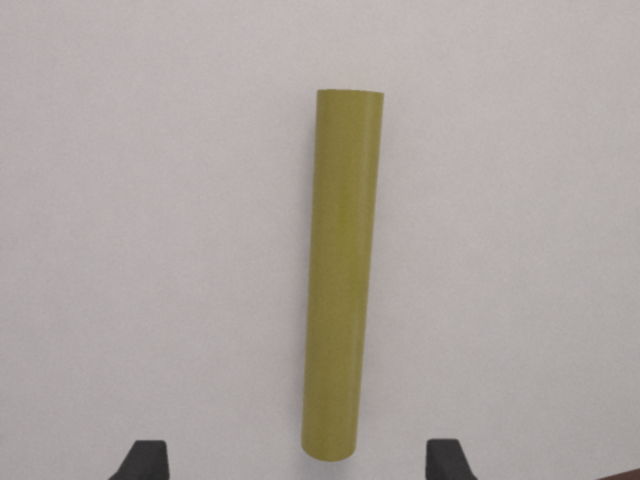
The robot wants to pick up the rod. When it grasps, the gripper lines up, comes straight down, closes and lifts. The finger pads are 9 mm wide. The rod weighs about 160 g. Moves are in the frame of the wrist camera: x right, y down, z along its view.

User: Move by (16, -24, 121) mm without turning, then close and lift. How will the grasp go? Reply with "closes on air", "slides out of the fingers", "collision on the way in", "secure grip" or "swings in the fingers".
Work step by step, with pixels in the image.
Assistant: Open fingertips: (277, 301) and (403, 299)
Their height above the table: 36 mm
Way in: clear.
Between the pads: nothing. They close 2 mm short of it.
Answer: closes on air
